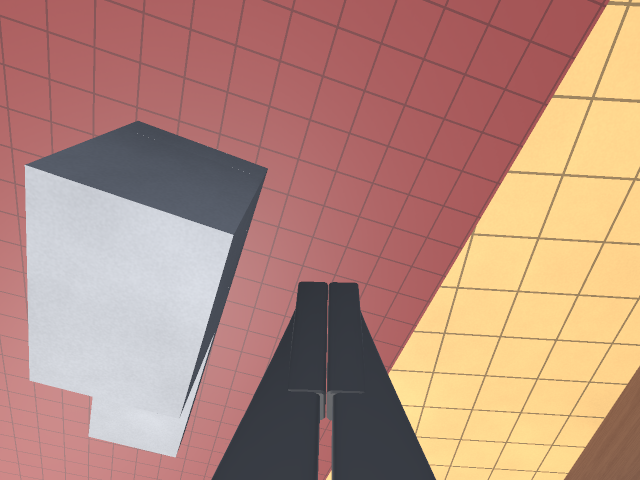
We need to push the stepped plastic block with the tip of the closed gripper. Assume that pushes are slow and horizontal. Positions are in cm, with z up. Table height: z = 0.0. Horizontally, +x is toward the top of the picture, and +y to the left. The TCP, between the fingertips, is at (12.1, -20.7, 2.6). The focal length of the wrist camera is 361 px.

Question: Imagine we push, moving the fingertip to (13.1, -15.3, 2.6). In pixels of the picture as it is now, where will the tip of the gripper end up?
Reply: (158, 268)

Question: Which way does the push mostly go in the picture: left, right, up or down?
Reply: left

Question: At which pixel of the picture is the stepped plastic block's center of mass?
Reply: (155, 300)

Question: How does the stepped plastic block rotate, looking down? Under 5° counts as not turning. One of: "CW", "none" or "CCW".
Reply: CCW
